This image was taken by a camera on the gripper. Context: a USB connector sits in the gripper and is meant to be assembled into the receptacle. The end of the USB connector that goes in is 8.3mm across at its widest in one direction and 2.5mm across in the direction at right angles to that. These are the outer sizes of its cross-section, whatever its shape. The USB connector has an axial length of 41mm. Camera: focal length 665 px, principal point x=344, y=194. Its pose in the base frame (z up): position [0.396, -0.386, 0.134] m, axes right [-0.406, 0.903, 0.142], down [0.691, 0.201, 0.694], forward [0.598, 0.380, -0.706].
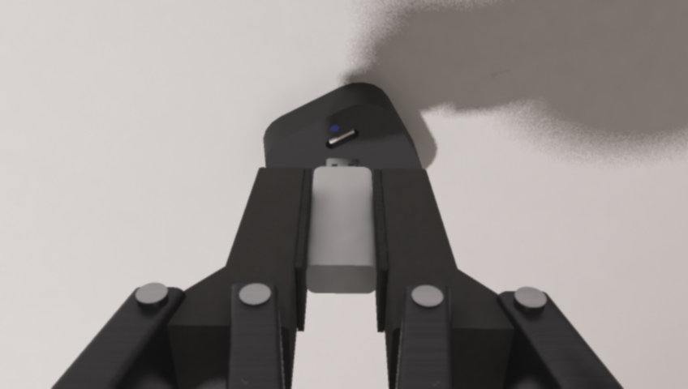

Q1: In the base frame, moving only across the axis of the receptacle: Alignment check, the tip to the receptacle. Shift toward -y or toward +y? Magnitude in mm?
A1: +y, 2.7 mm
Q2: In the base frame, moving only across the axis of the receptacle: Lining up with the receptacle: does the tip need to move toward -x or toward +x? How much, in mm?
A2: +x, 2.1 mm
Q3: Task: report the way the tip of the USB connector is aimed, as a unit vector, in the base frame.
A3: [0.13, 0.21, -0.97]
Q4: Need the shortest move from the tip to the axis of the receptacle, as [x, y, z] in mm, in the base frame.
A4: [2.1, 2.7, 0.0]
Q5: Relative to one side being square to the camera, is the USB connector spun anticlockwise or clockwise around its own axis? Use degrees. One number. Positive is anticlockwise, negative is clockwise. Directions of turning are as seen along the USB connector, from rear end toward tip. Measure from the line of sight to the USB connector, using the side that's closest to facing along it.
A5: 0.0
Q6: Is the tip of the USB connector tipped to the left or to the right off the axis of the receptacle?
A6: Right
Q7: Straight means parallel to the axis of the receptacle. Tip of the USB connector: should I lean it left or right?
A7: Left.
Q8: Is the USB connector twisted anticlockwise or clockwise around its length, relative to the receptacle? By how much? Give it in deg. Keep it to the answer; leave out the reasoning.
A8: Clockwise, 27.7 degrees
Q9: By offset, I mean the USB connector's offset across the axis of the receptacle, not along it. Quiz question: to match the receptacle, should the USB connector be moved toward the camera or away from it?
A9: Away from it
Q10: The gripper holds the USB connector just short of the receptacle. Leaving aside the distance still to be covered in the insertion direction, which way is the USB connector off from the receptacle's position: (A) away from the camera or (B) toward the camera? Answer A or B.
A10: B
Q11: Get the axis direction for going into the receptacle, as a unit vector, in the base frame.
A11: [0.00, 0.00, -1.00]
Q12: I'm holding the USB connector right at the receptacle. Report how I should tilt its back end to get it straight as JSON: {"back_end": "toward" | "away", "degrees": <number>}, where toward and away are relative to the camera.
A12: {"back_end": "away", "degrees": 13.0}
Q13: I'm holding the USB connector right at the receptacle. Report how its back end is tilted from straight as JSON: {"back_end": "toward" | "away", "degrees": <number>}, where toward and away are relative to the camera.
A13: {"back_end": "toward", "degrees": 13.0}
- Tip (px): x=342, y=162
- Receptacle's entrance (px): x=342, y=139
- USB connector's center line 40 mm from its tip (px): x=341, y=274
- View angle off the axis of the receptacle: 40.4 degrees
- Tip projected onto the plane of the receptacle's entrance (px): x=335, y=130
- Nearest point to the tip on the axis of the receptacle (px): x=349, y=171
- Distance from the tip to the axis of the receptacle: 3.4 mm
